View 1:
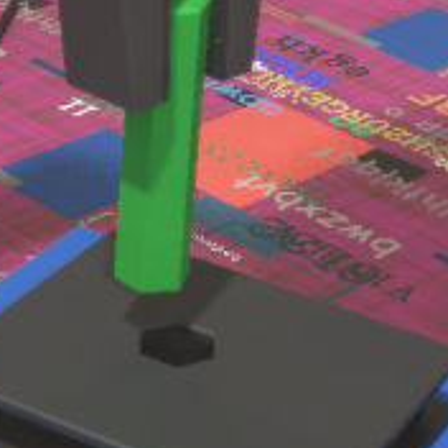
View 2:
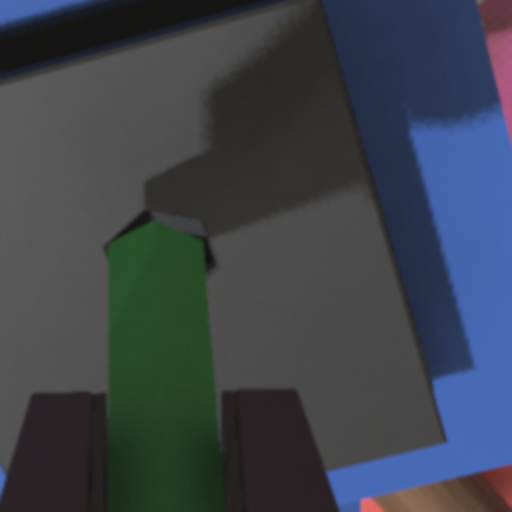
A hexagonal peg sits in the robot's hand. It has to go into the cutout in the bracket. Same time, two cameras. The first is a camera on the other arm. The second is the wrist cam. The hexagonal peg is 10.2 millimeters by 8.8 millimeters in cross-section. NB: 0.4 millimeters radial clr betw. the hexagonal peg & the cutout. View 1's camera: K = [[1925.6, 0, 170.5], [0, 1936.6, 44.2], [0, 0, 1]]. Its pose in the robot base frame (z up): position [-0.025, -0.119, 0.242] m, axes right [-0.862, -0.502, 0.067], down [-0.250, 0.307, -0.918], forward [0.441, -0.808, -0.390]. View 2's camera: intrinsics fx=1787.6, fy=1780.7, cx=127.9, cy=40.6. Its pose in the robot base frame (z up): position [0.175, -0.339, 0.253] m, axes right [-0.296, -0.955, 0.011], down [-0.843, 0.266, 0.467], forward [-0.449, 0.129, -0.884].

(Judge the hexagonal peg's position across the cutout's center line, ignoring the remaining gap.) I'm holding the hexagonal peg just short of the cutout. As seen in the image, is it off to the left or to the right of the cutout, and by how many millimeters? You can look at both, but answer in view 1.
To the left, 4 mm
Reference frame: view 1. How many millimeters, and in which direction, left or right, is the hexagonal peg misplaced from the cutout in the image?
4 mm, left
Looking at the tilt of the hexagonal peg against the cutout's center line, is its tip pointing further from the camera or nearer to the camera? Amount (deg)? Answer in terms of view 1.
0 degrees
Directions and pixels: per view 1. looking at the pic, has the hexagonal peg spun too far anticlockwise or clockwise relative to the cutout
clockwise
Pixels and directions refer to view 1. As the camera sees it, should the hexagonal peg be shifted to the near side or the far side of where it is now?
the near side
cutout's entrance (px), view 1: (177, 343)
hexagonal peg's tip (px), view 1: (151, 277)
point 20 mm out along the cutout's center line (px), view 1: (187, 208)
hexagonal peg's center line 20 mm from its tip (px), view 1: (161, 140)
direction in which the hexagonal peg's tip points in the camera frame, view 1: [-0.07, 0.92, 0.39]
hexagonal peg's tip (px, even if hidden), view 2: (155, 262)
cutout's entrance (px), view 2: (161, 257)
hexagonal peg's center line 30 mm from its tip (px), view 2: (165, 480)
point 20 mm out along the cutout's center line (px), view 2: (167, 385)
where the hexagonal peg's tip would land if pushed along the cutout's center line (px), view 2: (154, 215)
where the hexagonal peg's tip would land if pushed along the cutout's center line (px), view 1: (147, 329)
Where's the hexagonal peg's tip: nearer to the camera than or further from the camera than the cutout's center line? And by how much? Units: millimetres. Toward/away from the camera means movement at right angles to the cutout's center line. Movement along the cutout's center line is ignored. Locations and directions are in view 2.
nearer, 5 mm
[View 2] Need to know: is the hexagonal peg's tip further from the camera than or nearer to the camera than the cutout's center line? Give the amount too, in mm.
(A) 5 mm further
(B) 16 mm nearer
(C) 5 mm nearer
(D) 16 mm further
C
